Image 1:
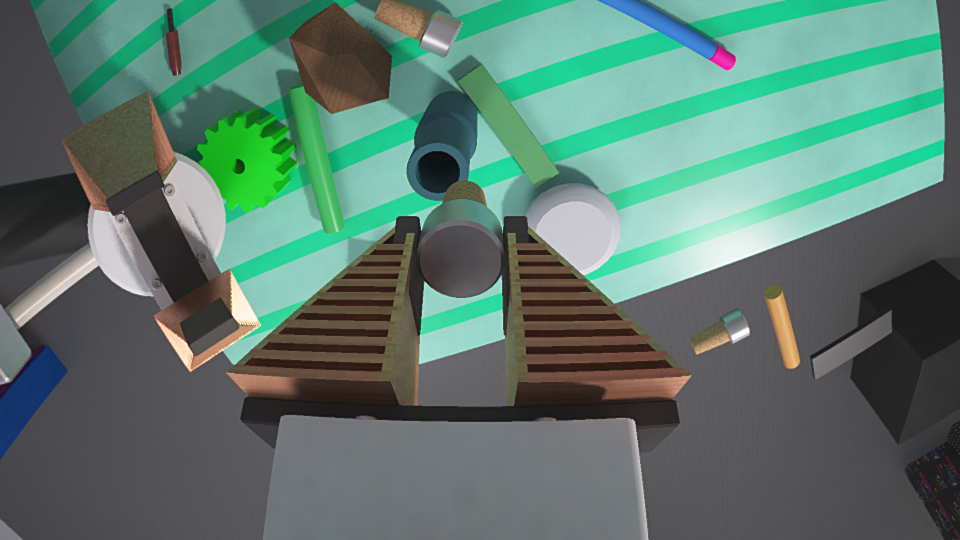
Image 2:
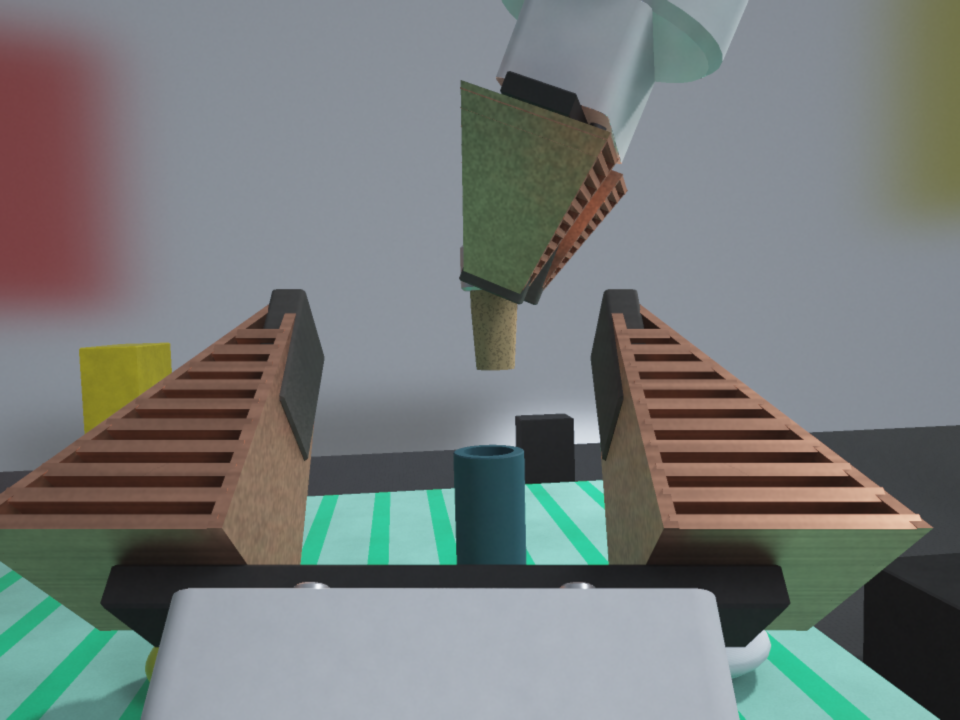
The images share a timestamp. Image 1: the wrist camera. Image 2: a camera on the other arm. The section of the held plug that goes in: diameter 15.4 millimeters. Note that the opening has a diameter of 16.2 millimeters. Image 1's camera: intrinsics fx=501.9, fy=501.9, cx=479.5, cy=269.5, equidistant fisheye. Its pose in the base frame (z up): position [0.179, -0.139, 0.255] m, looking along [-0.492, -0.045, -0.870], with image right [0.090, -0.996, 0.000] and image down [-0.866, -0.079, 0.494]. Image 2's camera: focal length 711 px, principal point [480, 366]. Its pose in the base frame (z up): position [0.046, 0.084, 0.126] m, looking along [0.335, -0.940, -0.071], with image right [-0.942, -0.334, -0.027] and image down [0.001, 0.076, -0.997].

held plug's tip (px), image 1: [464, 199]
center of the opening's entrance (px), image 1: [437, 172]
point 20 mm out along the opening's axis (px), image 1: [432, 191]
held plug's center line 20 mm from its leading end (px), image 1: [463, 226]
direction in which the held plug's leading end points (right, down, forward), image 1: [0.00, -0.49, 0.87]
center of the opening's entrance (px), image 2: [488, 450]
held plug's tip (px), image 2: [495, 368]
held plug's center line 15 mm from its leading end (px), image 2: [494, 323]
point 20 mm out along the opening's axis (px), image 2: [486, 388]
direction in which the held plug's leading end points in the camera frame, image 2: [0.03, 1.00, 0.07]
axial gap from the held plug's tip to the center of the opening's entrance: 25.5 mm
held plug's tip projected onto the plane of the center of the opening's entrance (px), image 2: [497, 444]
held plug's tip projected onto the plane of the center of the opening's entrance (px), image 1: [466, 173]

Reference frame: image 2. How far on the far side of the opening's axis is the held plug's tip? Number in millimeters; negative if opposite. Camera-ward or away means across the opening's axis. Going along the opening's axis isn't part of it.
10.1

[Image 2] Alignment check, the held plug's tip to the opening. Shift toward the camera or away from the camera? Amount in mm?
toward, 10.1 mm
